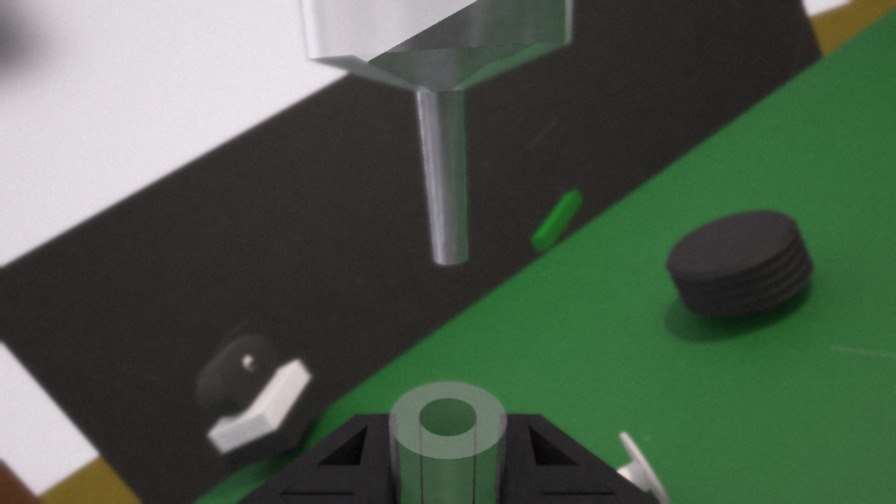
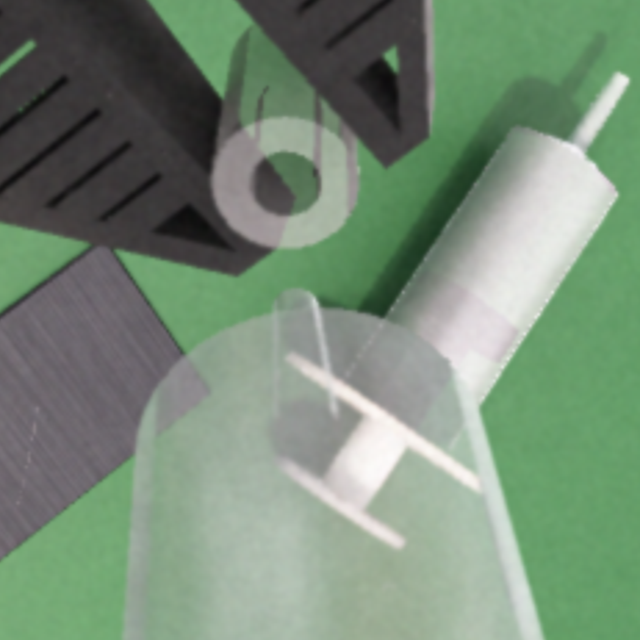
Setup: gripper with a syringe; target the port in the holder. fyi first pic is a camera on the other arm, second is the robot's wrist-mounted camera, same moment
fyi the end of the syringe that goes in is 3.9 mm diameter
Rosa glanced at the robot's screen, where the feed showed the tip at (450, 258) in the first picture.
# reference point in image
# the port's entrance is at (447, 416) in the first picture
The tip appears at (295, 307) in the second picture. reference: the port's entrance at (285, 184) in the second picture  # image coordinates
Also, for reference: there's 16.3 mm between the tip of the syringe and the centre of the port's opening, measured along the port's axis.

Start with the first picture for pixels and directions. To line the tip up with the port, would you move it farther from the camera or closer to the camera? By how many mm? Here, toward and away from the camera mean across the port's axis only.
2.0 mm closer
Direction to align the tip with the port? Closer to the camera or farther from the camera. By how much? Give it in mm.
2.0 mm closer
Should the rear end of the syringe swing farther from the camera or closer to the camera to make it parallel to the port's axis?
Closer
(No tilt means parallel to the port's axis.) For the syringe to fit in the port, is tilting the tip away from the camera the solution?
Yes
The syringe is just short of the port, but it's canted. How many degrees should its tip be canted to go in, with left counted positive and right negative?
+3°
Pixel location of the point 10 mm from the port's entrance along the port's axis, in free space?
(447, 329)
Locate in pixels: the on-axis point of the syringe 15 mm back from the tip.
(440, 90)
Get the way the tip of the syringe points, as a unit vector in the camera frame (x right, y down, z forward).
[0.06, 0.94, 0.34]
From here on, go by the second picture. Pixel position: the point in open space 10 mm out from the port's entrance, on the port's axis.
(282, 243)
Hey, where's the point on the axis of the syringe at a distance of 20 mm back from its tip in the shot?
(312, 477)
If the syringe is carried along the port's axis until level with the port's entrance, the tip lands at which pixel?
(298, 203)
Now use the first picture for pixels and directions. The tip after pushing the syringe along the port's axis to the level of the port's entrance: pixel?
(450, 403)
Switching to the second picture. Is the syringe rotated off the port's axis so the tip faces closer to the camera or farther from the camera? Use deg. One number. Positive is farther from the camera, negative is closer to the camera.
+1
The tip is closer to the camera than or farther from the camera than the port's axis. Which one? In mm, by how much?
1.6 mm farther
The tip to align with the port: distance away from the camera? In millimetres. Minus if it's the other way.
-1.6
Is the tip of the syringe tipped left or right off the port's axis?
Left
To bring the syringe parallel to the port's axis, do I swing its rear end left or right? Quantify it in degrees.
4 degrees left
